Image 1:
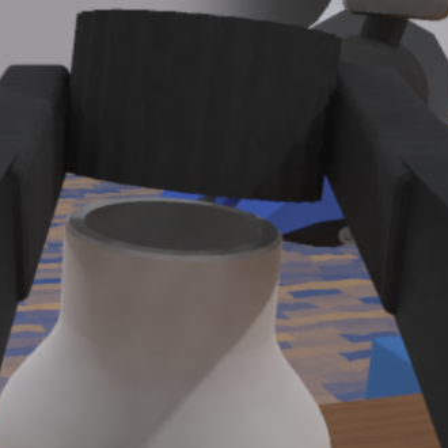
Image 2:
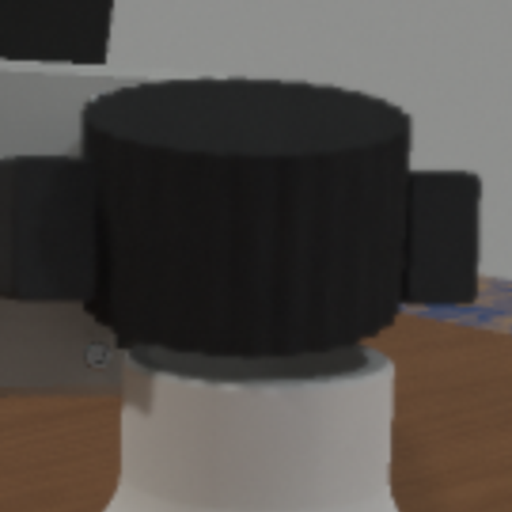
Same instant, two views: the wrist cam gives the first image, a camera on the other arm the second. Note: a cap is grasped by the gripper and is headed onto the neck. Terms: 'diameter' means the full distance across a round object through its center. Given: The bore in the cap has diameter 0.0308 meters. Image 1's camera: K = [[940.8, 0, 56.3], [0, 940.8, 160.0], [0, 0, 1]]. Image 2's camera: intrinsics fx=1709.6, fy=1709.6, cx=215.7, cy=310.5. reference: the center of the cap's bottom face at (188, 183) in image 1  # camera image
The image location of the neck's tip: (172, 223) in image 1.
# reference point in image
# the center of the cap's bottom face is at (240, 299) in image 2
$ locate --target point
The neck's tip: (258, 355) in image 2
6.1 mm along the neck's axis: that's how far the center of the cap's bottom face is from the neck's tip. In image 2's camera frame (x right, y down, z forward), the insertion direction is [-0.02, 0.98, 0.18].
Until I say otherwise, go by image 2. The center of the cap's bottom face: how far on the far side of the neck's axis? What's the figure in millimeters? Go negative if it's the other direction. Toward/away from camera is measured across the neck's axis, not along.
1

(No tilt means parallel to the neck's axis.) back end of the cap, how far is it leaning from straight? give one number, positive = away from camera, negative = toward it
-10°

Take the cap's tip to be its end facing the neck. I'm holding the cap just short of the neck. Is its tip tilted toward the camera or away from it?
Away from the camera.

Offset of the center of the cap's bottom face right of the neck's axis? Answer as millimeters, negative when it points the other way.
-2

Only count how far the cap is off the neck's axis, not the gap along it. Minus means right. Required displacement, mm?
-2 mm
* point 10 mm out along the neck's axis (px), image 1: (176, 152)
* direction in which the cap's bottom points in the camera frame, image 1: [-0.11, 0.99, 0.06]
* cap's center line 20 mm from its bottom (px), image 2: (246, 123)
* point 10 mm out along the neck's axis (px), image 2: (261, 266)
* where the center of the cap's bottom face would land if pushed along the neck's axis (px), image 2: (239, 354)
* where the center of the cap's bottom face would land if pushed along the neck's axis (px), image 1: (185, 226)
